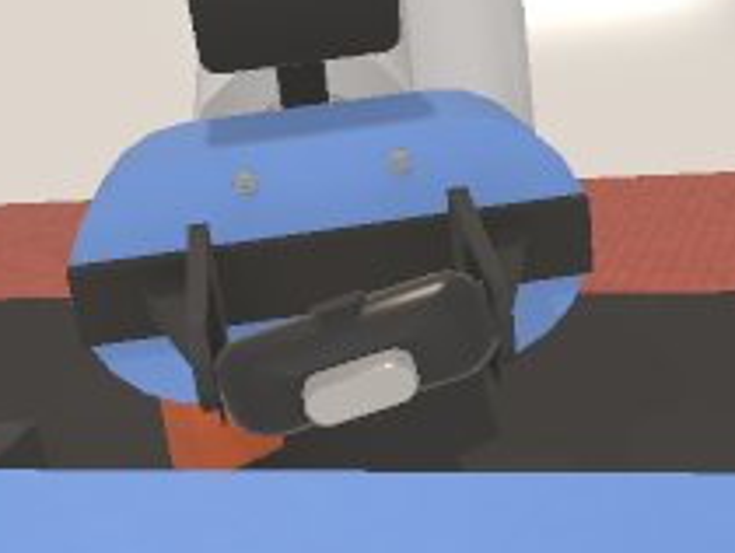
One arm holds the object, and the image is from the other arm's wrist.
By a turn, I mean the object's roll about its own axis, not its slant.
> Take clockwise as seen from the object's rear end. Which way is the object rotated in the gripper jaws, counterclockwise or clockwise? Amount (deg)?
11 deg clockwise
